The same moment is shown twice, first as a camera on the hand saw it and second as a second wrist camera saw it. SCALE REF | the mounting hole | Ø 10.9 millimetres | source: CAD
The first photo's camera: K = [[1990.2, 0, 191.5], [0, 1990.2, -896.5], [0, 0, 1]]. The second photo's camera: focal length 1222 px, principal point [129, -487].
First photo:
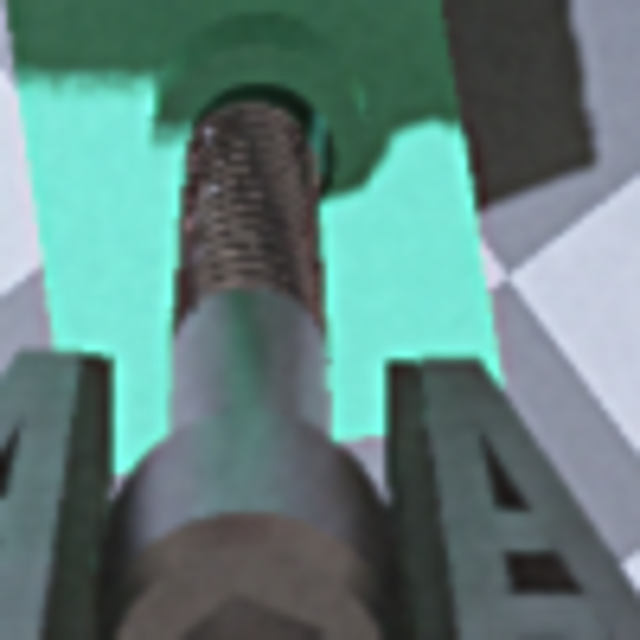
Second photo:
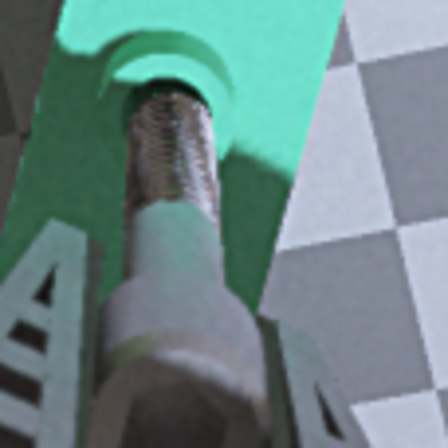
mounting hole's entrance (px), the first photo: [260, 159]
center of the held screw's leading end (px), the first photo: [249, 166]
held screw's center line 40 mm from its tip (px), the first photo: [249, 584]
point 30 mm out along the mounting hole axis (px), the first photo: [264, 408]
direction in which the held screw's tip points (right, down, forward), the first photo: [0.03, -0.01, 1.00]
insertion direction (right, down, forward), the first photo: [0.03, 0.05, 1.00]
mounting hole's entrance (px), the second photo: [165, 119]
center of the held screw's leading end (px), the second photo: [170, 131]
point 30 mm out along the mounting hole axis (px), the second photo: [158, 297]
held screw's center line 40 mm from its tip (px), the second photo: [173, 375]
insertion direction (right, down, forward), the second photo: [0.05, -0.06, 1.00]
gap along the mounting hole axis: 1.6 mm
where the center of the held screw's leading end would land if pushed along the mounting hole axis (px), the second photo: [171, 124]
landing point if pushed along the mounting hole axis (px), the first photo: [249, 155]
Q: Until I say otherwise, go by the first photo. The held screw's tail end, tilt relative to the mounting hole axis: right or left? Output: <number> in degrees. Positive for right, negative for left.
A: -0.2
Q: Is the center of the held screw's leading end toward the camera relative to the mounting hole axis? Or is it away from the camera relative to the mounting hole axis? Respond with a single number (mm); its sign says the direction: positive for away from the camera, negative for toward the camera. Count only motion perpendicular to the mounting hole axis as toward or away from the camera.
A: -0.2
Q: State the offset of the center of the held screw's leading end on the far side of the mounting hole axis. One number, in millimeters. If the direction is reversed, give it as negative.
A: -0.2
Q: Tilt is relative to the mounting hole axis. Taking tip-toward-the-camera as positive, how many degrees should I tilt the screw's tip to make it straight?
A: -3.3 degrees
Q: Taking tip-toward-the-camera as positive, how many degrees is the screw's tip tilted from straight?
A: 3.3 degrees
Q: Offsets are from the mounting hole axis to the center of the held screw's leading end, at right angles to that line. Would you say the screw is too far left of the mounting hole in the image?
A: Yes
